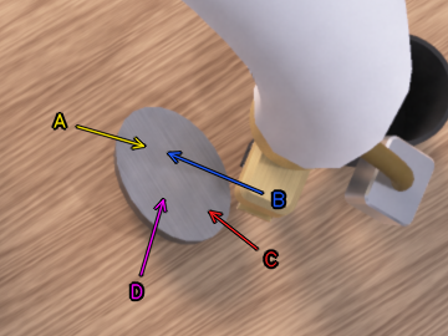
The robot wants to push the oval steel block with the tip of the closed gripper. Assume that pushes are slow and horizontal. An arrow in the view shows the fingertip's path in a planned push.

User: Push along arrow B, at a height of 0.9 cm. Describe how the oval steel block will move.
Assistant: It slides, and turns counterclockwise by about 15° (seen from above).
